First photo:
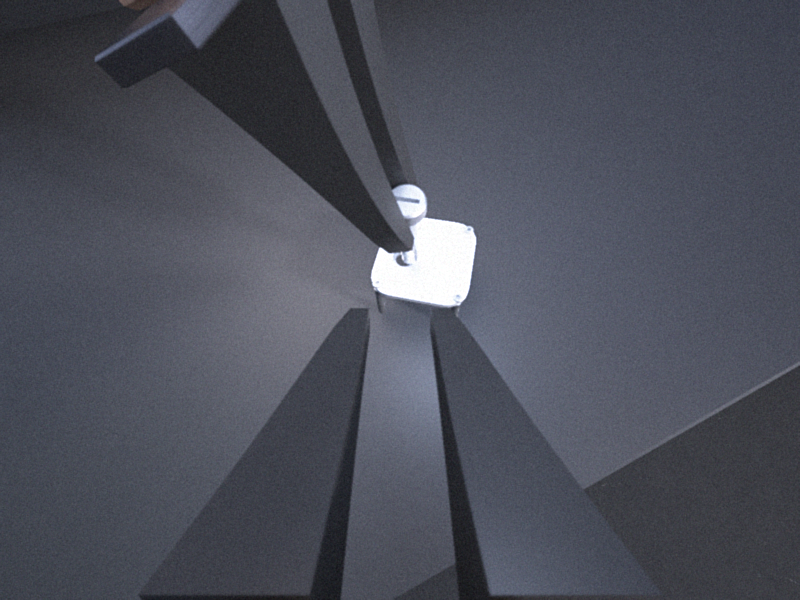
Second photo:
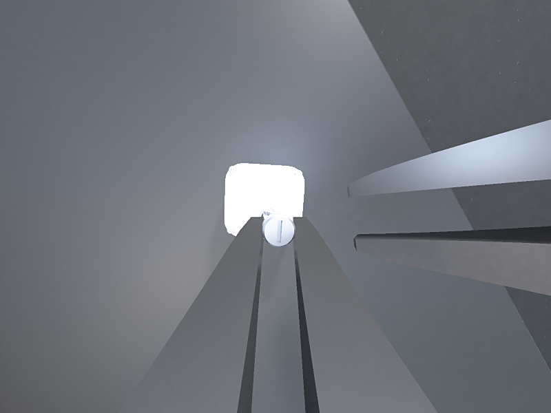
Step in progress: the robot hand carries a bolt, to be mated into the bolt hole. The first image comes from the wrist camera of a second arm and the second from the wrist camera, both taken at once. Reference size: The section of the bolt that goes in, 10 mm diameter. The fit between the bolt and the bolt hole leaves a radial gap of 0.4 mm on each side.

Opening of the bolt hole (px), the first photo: [403, 257]
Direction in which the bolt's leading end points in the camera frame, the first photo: [0.06, 0.36, 0.93]
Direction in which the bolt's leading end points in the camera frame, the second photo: [-0.14, -0.16, 0.98]
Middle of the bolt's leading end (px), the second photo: [269, 213]
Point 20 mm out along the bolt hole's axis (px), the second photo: [266, 223]
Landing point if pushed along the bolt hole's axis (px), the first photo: [410, 260]
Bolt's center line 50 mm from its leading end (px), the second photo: [277, 228]
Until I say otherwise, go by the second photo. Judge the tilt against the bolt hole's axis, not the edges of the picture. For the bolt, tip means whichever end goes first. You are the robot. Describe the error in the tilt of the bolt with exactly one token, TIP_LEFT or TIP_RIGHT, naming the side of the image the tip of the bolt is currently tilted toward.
TIP_LEFT
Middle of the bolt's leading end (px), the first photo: [410, 257]
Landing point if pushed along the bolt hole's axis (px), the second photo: [269, 213]
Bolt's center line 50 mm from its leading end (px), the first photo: [406, 208]
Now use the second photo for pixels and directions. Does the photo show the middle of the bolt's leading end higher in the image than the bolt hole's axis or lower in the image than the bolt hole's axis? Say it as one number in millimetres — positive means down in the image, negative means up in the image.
-4.2
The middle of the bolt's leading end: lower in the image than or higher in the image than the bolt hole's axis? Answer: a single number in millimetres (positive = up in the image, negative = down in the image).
+4.2
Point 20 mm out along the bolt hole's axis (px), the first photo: [403, 237]
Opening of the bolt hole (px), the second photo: [267, 218]
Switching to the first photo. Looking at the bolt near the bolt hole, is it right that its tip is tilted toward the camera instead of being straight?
No
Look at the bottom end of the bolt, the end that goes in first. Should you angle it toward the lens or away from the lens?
toward
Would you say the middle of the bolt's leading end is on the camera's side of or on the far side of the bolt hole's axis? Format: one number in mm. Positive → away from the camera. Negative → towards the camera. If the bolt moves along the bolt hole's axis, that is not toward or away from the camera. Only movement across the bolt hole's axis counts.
-2.2
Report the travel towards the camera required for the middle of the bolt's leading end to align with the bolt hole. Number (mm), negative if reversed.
-2.2
